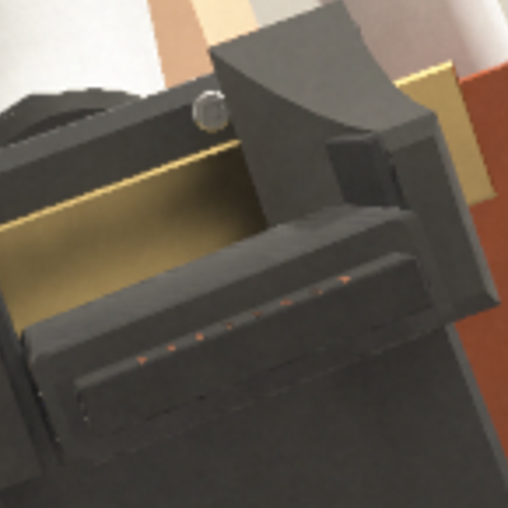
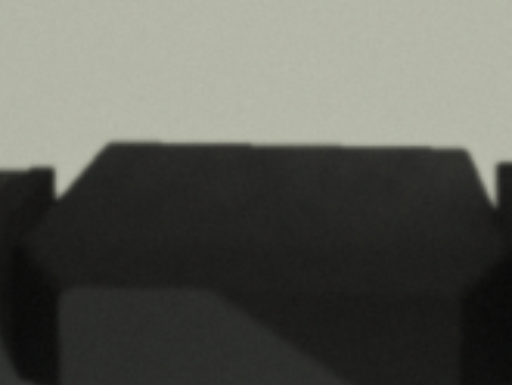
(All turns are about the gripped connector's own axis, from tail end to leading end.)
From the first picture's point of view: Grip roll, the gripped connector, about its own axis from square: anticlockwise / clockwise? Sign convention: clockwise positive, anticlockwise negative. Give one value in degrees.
-2
